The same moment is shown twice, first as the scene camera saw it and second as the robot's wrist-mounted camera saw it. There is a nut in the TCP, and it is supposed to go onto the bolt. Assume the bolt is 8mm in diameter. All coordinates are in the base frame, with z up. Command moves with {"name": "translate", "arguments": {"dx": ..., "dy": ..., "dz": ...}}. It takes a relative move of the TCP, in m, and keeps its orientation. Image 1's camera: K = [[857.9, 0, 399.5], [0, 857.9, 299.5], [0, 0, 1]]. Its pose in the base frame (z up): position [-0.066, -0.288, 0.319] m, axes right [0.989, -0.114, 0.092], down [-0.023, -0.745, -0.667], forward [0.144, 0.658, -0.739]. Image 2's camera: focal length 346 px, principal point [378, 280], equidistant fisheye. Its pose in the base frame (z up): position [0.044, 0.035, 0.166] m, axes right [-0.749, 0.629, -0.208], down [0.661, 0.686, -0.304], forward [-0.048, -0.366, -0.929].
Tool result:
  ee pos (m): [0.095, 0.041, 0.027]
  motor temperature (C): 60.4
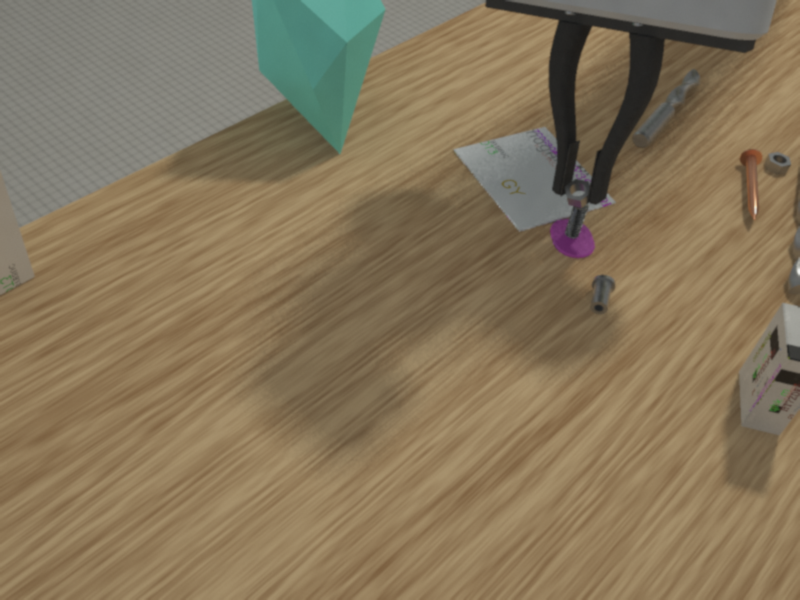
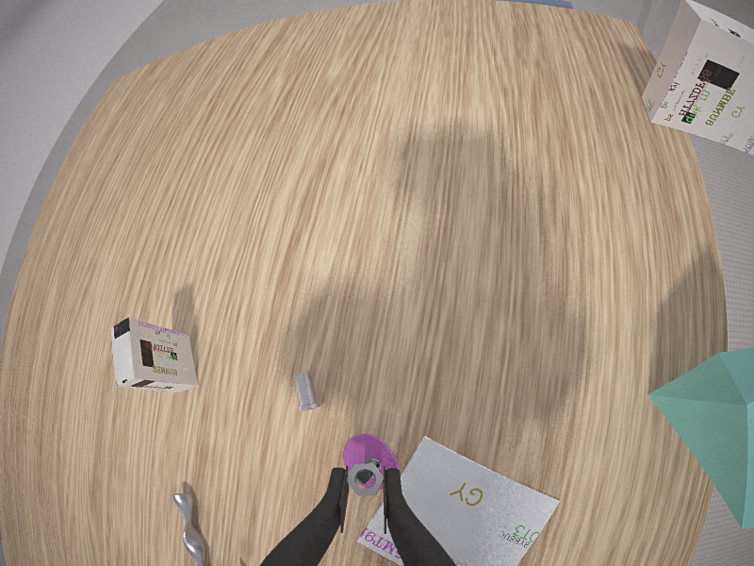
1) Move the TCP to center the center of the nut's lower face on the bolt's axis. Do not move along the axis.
{"name": "translate", "arguments": {"dx": 0.001, "dy": -0.003, "dz": 0.000}}
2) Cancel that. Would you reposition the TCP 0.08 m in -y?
{"name": "translate", "arguments": {"dx": 0.000, "dy": -0.080, "dz": 0.000}}
